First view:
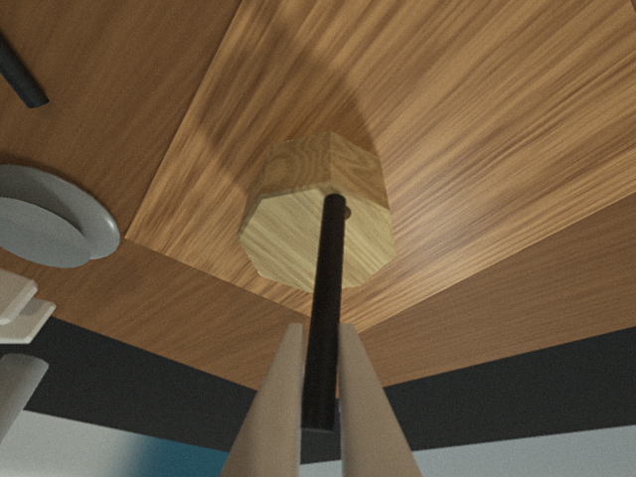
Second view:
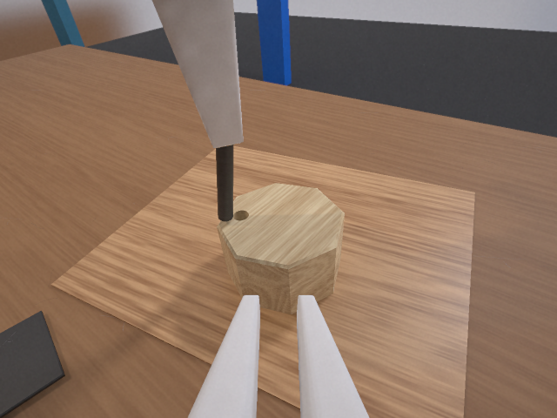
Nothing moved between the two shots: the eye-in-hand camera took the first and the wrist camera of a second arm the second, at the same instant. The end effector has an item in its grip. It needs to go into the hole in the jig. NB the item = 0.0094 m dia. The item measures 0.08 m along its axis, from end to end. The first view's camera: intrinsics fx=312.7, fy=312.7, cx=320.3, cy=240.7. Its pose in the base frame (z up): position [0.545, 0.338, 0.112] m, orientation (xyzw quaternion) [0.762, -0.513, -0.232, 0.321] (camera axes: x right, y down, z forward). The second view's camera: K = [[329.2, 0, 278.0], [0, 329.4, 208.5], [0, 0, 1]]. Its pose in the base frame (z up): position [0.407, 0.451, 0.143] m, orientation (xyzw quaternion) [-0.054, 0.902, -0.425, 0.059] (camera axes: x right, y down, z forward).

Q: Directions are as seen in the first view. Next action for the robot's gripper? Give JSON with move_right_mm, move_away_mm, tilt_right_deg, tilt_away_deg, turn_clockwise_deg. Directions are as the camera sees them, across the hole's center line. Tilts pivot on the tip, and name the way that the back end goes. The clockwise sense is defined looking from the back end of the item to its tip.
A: {"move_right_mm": 2.0, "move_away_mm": 9.7, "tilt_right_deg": 4, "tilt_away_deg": -8, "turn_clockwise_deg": 0}

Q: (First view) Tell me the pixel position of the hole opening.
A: [339, 213]

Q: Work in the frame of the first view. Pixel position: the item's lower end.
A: [334, 201]

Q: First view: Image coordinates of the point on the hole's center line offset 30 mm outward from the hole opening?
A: [341, 266]

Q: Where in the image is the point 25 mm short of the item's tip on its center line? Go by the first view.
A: [330, 252]

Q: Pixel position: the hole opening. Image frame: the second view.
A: [241, 215]

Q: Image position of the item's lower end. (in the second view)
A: [225, 216]

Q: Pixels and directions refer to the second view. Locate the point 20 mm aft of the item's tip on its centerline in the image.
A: [225, 190]

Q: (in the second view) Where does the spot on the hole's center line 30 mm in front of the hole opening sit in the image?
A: [234, 175]

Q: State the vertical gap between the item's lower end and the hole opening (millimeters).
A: 3.6

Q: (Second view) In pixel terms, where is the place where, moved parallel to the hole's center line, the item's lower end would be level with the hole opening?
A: [226, 220]

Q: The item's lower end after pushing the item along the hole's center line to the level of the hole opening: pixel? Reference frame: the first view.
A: [334, 195]
